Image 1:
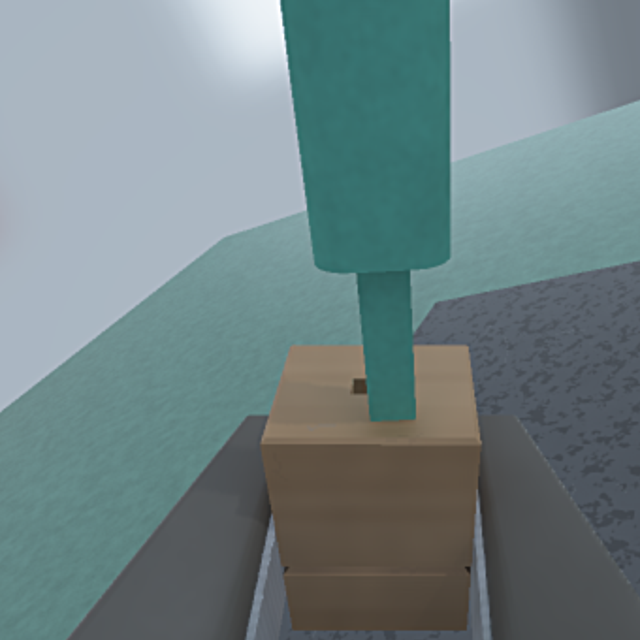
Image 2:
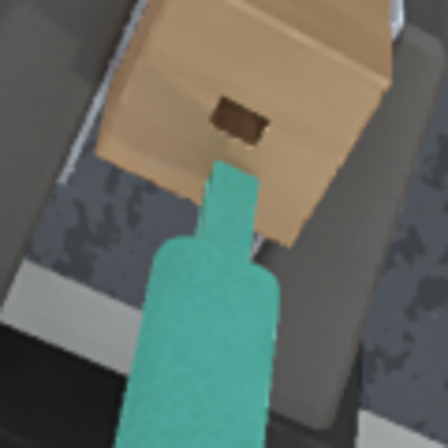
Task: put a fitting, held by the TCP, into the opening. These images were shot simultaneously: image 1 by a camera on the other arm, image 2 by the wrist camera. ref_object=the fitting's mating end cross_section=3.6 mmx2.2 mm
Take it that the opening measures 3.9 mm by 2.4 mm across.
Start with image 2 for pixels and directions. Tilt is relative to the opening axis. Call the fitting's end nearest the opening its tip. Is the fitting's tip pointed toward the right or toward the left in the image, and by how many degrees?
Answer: Toward the right, 2°

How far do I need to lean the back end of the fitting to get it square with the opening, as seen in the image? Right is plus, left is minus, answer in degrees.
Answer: 2°

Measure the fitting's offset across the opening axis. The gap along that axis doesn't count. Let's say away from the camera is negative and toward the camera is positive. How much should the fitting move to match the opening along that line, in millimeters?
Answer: +4.5 mm

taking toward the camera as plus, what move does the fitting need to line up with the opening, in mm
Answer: +4.5 mm

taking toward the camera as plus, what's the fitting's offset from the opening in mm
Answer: -4.5 mm
